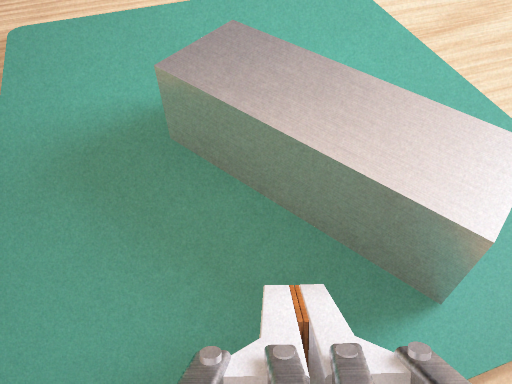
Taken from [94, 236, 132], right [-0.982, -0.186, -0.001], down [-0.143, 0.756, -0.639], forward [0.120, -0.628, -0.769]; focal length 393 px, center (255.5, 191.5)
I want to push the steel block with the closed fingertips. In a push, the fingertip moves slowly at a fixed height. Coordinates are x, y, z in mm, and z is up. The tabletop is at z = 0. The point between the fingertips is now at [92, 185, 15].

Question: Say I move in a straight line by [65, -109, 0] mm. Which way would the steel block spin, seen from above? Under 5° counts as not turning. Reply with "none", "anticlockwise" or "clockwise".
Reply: clockwise

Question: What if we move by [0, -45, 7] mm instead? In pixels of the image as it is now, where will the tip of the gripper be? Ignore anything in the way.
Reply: [310, 188]

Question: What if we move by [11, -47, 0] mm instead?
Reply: [280, 190]
